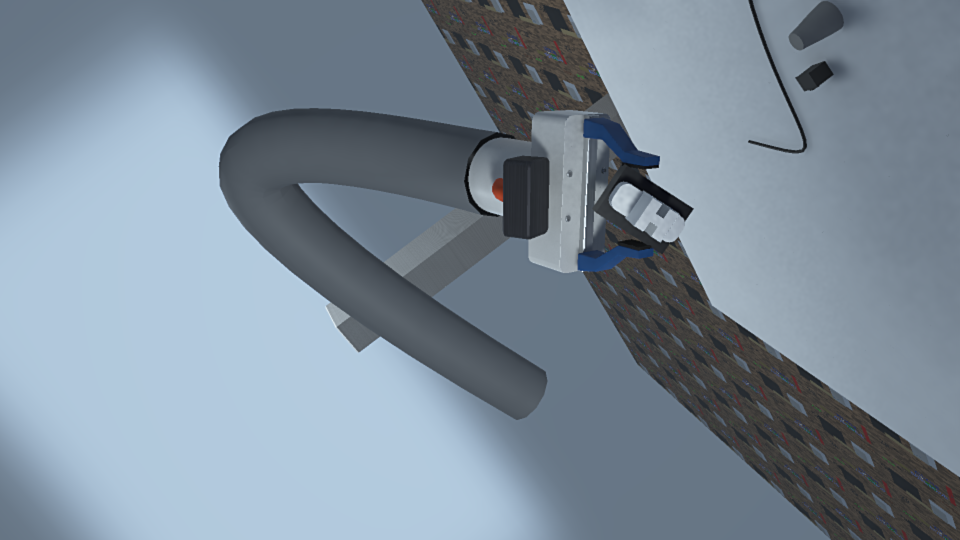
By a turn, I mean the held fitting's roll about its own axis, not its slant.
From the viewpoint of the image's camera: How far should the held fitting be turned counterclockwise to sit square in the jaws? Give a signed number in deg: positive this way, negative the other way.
+31

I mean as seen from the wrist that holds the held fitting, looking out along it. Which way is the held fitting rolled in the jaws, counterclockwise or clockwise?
counterclockwise

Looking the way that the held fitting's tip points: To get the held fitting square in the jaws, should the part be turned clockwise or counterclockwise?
clockwise
